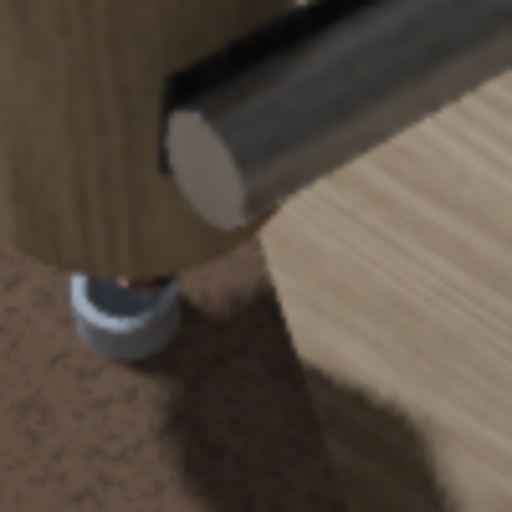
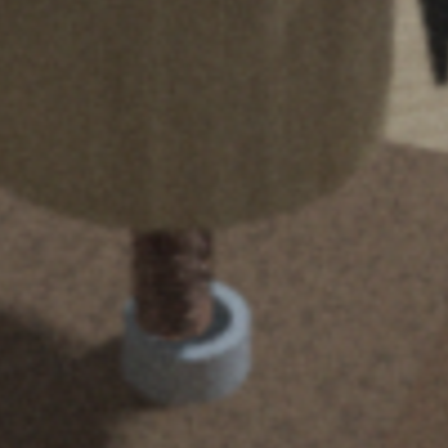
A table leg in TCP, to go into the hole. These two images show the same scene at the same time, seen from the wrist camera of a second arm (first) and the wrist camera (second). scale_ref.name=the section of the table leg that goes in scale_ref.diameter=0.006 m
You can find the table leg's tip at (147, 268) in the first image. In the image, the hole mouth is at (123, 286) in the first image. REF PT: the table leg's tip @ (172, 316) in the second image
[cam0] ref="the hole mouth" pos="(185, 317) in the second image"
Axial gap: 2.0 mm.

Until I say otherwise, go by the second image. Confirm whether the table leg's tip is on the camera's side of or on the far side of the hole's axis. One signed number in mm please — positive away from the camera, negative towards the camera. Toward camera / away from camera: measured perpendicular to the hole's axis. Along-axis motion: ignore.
-2
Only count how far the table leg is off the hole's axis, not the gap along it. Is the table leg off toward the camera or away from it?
toward
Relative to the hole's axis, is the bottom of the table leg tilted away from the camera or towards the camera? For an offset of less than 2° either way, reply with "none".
none
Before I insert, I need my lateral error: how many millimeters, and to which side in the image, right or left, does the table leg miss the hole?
1 mm, left
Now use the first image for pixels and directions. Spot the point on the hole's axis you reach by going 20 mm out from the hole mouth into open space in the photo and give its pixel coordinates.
(105, 155)
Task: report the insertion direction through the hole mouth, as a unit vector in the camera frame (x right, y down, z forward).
[-0.06, 0.50, 0.87]
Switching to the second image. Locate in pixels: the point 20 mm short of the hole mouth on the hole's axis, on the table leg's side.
(185, 105)
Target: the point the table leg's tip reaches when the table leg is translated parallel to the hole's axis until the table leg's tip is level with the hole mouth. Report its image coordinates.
(172, 335)
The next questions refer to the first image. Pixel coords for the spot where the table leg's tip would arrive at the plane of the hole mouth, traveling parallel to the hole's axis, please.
(148, 280)
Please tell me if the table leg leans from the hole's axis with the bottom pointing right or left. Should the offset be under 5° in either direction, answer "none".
none
